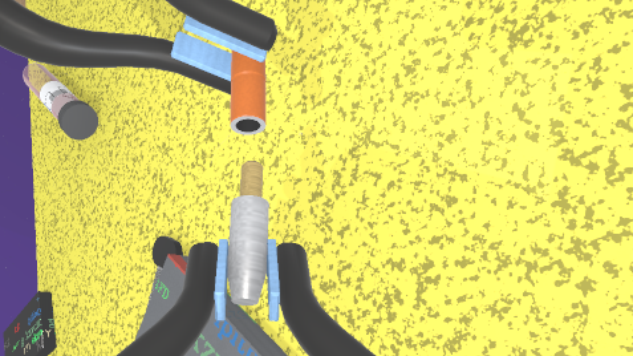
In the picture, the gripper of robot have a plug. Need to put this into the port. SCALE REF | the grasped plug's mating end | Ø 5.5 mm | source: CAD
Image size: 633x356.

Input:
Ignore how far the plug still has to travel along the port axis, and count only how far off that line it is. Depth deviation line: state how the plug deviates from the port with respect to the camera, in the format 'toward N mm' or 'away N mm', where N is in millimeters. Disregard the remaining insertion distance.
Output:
away 6.0 mm
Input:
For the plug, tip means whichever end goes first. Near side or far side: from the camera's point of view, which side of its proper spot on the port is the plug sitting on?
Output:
Far side
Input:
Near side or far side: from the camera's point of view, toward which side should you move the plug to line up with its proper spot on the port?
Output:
Near side
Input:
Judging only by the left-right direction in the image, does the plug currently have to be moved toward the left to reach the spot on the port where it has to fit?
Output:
Yes
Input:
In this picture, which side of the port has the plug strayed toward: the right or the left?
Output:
It has strayed toward the right.
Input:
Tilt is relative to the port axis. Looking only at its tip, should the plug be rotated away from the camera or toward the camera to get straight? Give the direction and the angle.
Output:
Toward the camera, 3°
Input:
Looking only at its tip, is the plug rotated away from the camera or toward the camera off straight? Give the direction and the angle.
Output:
Away from the camera, 3°
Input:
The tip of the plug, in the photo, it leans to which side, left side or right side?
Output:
right
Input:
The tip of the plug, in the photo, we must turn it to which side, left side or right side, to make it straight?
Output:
left
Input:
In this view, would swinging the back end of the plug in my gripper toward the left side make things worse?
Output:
Yes
